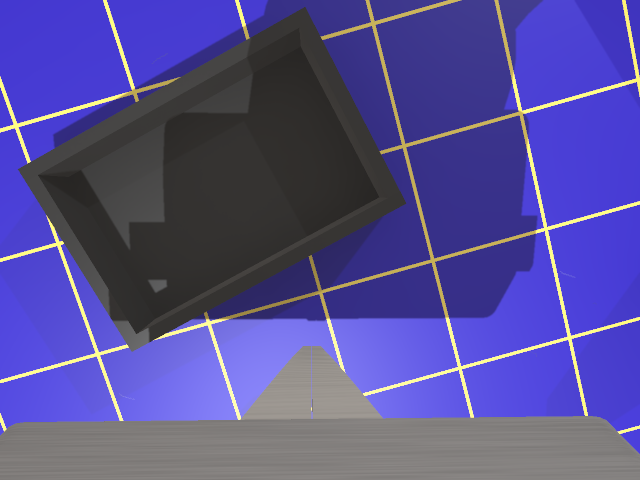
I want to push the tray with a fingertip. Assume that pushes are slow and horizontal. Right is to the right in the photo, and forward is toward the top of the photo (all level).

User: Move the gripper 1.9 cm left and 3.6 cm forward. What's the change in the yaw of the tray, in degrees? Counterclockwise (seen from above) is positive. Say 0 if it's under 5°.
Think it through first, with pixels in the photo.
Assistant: The push goes from [311, 351] to [246, 236].
In the photo, it goes mostly up.
The center of mass is at [223, 187]. Projected to the push's height, it's at [218, 186].
The push's line passes through the center of mass.
Pushing up, through the center of mass, slides it with almost no turn.
Answer: 0

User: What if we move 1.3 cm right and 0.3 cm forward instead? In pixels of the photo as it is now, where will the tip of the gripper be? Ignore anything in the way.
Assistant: [352, 341]
